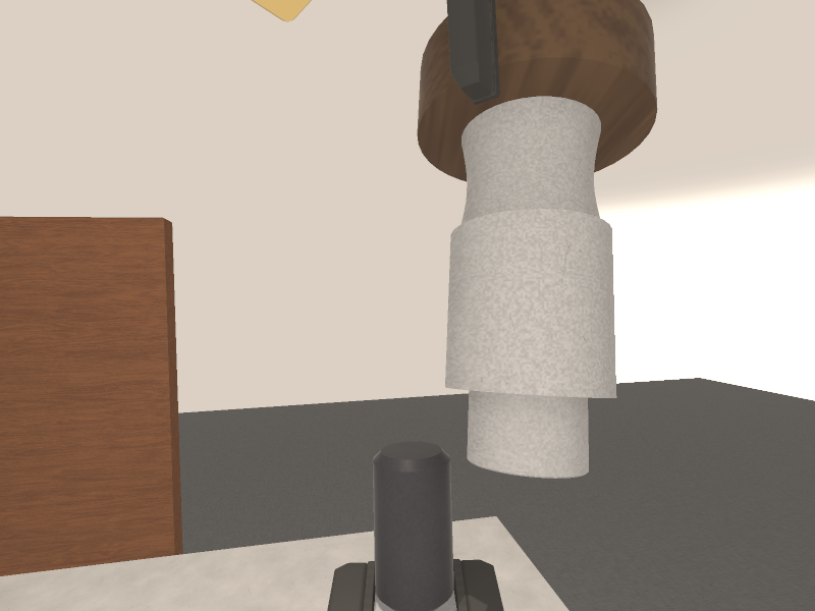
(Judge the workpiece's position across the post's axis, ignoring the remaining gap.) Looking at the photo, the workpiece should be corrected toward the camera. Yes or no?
No
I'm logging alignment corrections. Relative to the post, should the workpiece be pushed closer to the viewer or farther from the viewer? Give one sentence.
It should be pushed farther from the viewer.
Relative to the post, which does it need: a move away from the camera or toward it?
away
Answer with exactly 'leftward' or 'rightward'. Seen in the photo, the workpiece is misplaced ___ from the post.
rightward
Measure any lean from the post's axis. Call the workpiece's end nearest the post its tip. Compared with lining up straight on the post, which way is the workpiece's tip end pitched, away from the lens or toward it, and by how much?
Toward the lens, 7.1°
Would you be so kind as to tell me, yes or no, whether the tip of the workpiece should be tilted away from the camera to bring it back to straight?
Yes
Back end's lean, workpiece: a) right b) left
a
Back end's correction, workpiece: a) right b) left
b
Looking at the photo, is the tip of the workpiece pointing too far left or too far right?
It's pointing too far left.
